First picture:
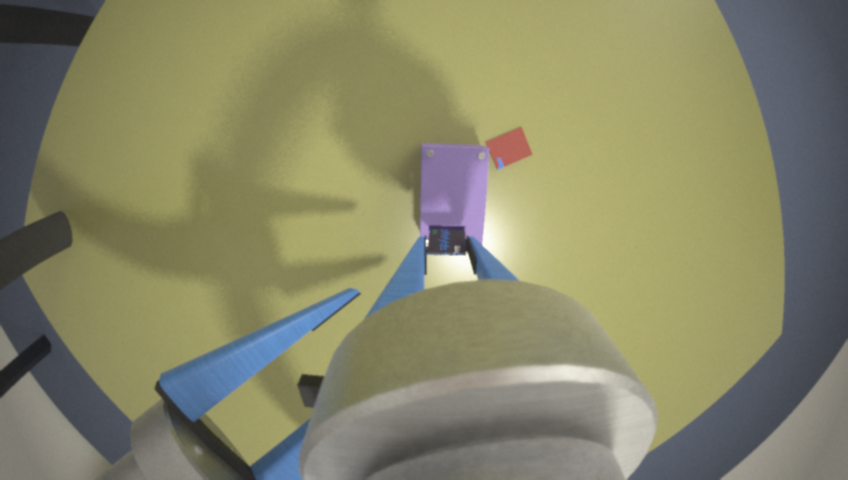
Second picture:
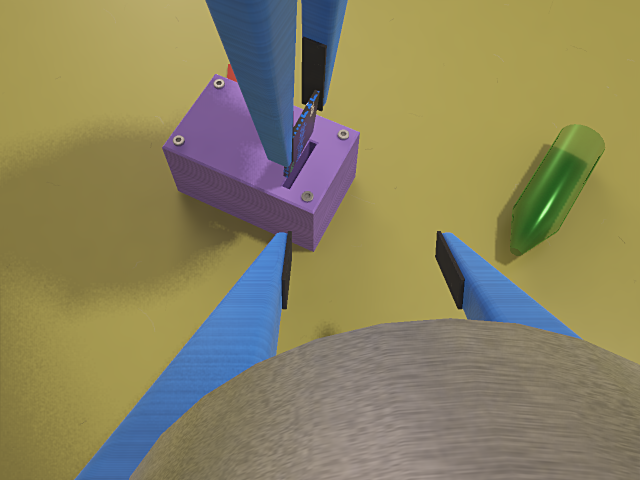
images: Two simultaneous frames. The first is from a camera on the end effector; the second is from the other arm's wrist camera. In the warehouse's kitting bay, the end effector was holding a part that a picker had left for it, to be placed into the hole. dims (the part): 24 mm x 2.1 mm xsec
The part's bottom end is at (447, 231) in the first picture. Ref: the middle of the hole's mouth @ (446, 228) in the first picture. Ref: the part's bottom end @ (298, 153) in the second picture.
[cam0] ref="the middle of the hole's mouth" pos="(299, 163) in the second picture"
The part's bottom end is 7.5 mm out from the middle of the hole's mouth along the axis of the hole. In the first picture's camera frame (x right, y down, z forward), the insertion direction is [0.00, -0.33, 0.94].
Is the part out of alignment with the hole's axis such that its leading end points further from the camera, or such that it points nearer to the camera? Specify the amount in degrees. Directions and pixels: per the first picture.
6° nearer
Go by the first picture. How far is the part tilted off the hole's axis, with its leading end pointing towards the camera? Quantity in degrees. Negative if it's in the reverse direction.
+6
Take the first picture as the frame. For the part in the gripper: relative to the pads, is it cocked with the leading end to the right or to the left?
right
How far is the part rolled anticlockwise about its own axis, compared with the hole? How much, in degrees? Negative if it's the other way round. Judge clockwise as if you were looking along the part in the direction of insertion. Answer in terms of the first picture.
+1
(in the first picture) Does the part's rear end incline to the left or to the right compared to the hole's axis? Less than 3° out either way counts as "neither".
left
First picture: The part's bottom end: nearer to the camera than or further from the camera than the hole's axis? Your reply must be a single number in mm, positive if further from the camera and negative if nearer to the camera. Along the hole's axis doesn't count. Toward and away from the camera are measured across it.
0
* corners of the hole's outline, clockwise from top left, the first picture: (428, 225), (464, 226), (464, 231), (428, 230)
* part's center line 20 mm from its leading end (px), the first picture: (446, 244)
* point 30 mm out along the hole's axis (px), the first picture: (449, 243)
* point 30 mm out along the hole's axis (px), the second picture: (297, 121)
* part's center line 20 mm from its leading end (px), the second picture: (301, 130)
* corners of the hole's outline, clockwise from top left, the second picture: (309, 140), (316, 143), (289, 188), (281, 185)
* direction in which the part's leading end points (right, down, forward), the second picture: [-0.09, 0.32, 0.94]
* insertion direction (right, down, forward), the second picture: [-0.01, 0.44, 0.90]
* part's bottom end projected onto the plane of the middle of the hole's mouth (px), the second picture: (298, 163)
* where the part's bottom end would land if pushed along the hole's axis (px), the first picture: (446, 228)
